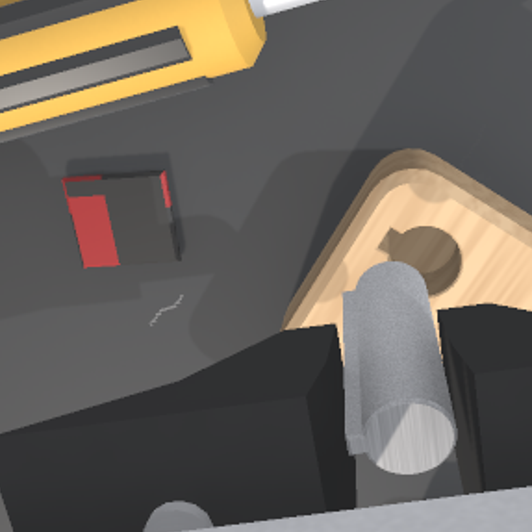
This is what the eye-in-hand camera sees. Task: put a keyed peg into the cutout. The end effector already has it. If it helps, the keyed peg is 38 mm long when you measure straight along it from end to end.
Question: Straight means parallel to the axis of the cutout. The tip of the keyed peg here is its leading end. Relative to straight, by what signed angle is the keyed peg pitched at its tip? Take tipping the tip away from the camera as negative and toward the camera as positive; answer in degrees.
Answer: +6°
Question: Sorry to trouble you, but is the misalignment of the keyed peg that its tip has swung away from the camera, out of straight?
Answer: No
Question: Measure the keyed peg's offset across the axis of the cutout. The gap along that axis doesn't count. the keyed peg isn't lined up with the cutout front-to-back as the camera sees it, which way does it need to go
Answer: forward, toward the camera
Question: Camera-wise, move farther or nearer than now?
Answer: Nearer
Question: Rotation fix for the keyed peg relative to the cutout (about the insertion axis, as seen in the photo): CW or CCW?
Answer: CW
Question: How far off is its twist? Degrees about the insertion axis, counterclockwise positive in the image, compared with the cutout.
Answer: +39
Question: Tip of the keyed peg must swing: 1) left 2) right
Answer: 2
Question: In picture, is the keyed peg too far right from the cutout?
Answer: No
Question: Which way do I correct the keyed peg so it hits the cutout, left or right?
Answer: right
